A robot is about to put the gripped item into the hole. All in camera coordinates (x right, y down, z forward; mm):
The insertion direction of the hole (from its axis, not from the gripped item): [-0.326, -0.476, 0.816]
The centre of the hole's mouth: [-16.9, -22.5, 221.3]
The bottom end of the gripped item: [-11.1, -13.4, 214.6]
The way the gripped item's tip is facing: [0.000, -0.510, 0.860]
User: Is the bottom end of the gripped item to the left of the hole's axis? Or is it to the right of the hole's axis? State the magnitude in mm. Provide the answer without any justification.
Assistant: Right, 2 mm
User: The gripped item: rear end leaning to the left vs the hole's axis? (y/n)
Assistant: Yes
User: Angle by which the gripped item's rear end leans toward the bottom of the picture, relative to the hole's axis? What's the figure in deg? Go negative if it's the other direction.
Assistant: 0
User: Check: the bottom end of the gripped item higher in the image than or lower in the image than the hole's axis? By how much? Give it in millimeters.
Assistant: Lower, 4 mm
